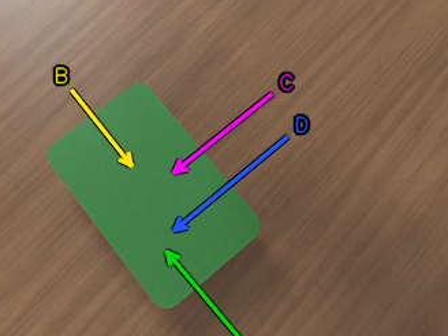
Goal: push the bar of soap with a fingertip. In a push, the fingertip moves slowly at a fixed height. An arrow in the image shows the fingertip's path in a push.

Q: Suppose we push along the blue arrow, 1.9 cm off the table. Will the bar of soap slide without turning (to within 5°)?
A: No
